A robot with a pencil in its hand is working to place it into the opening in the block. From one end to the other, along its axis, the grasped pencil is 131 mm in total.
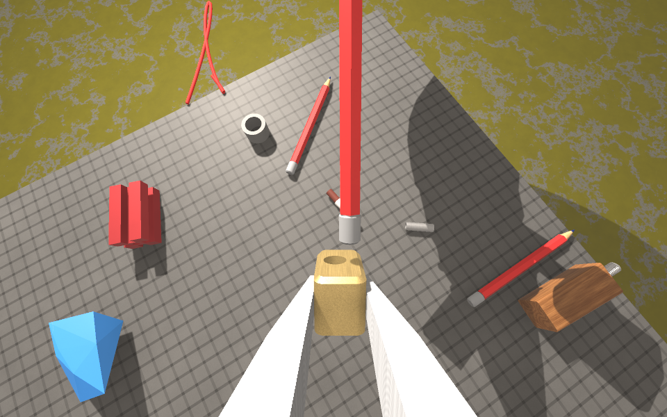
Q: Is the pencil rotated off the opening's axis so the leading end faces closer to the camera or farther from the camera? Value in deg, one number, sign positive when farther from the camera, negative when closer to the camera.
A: 2

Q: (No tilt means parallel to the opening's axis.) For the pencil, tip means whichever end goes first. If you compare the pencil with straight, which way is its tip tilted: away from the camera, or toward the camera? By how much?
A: Away from the camera, 2 degrees

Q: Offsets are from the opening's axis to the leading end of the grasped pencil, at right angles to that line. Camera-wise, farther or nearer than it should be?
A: Nearer

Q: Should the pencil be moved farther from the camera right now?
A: Yes

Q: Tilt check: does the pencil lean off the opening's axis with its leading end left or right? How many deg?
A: right, 1°

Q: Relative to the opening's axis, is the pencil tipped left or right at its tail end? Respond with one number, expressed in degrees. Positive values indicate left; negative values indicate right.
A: 1

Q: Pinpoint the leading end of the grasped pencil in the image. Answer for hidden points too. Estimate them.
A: (349, 241)

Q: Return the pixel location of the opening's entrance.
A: (335, 259)

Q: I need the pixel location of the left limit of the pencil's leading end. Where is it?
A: (341, 241)

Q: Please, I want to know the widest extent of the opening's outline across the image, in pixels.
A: 23 px

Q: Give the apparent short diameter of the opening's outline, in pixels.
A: 9 px

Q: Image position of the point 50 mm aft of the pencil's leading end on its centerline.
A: (350, 124)

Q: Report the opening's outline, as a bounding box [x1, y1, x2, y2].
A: [323, 255, 346, 264]

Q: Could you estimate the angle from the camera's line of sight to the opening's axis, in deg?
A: 68°

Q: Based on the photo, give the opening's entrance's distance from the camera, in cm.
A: 12.9 cm

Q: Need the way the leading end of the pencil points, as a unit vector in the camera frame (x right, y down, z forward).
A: [0.01, 0.97, 0.23]

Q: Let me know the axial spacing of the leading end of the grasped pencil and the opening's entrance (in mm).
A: 10 mm

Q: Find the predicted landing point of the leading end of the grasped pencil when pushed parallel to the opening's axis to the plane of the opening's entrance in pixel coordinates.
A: (349, 263)

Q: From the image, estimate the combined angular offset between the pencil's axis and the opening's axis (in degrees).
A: 2°
